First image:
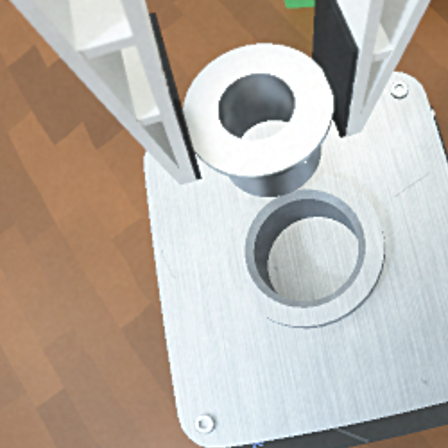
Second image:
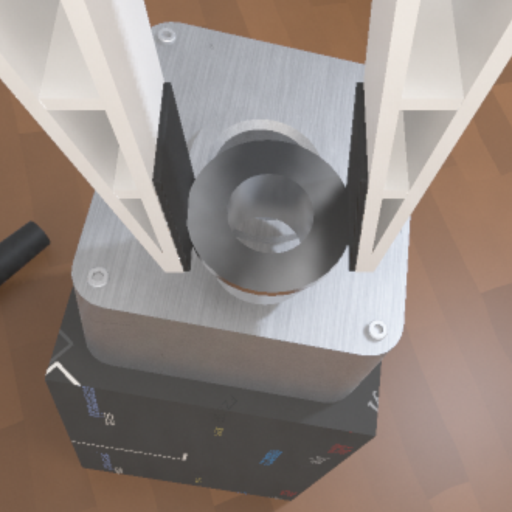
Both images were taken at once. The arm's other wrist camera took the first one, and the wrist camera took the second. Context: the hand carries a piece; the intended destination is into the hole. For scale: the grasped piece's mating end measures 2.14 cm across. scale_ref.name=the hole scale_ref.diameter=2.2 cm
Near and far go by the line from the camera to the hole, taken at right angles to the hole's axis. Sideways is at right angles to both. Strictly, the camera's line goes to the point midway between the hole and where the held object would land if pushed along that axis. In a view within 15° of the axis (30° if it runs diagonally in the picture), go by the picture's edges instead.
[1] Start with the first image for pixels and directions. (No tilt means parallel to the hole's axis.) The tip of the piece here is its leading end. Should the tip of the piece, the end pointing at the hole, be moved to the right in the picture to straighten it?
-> Yes
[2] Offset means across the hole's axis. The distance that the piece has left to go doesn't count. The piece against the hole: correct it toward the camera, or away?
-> toward the camera
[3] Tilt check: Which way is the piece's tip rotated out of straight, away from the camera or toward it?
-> The tip is rotated 3° toward the camera.
